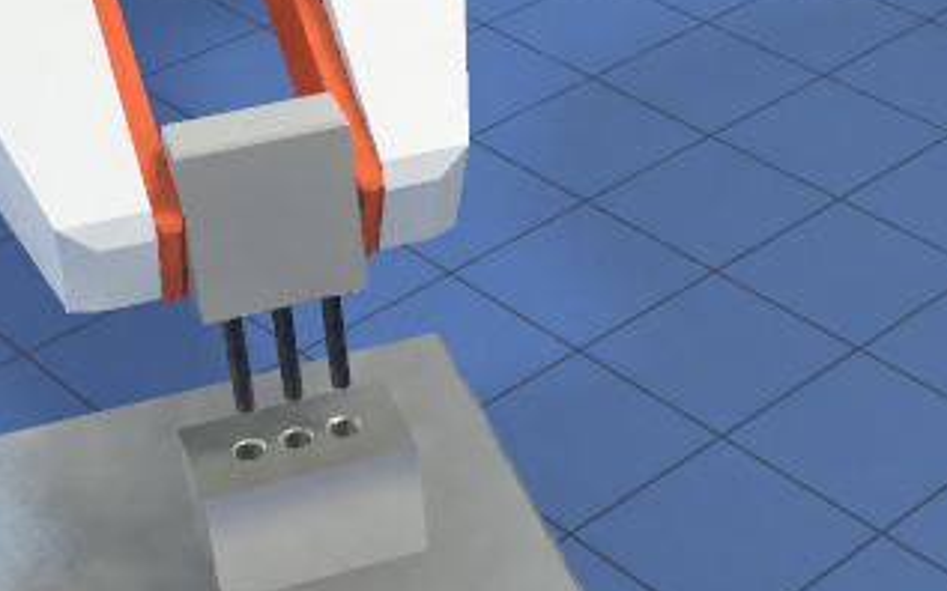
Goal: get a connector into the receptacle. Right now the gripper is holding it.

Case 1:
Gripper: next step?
It's lined up and straight, so push it straight in.

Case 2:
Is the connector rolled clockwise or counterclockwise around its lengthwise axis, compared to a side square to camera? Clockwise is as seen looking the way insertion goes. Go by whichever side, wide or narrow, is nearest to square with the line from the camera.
counterclockwise

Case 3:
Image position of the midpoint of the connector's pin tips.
(293, 395)

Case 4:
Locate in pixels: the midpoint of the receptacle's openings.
(296, 437)

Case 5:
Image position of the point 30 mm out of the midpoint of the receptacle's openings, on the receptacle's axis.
(243, 69)

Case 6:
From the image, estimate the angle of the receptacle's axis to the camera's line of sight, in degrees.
52.3°

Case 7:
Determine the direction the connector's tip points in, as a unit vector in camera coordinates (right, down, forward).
[0.02, 0.78, 0.62]

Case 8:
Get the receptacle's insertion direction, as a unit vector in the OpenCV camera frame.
[0.02, 0.78, 0.62]

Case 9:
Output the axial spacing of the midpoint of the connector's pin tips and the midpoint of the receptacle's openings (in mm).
4 mm

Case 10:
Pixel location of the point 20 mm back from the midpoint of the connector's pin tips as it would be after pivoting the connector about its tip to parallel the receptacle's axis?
(258, 152)

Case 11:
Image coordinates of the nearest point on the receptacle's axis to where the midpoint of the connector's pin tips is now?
(290, 395)
